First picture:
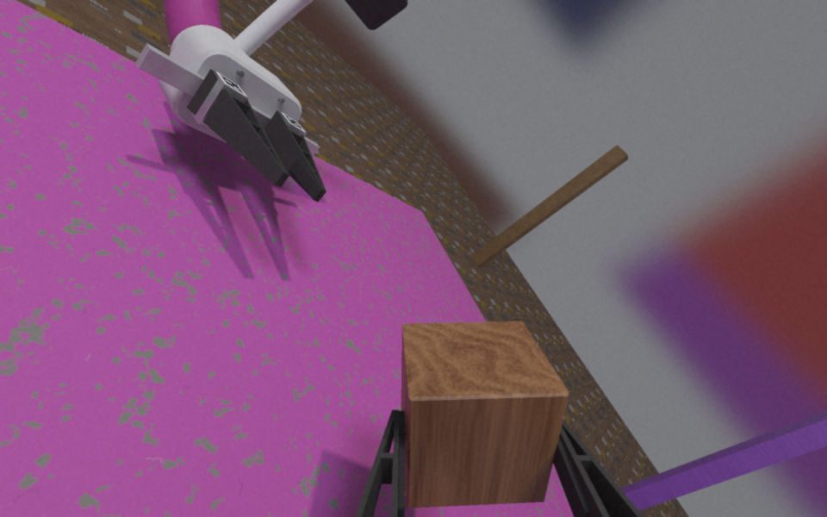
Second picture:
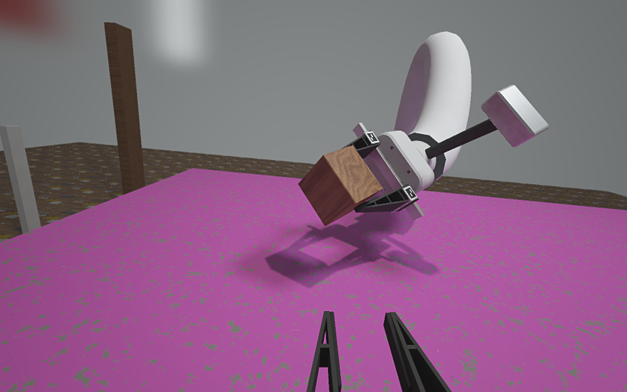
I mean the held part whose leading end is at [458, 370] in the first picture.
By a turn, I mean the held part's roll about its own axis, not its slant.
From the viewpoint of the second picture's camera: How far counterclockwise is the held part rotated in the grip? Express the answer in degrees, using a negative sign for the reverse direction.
0
